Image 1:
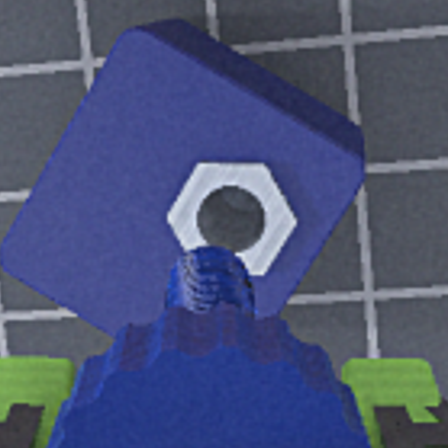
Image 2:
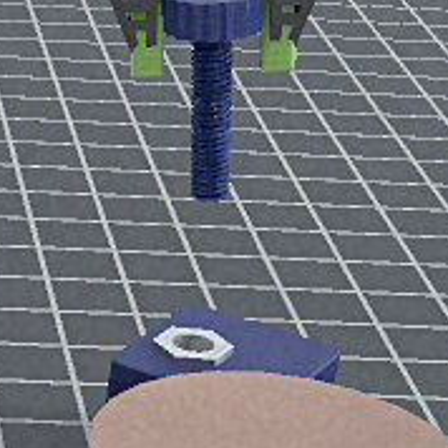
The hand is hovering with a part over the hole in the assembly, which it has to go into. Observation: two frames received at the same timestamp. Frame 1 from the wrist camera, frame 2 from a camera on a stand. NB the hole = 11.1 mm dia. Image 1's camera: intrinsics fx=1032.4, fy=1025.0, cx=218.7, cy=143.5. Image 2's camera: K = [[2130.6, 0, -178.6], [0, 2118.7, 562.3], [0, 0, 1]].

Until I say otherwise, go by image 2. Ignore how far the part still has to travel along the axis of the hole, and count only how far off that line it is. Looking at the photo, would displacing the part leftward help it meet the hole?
No
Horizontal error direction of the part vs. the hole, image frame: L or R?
L
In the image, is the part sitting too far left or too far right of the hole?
Left
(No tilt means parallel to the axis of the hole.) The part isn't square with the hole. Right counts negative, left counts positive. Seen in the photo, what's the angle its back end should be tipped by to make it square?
-8°
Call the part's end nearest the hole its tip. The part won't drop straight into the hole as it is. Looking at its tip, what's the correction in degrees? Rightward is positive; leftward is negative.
-8°
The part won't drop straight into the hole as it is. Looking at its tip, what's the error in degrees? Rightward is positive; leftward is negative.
+8°
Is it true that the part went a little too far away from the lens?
No
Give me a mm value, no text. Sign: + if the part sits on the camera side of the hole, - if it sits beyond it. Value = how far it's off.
2.5
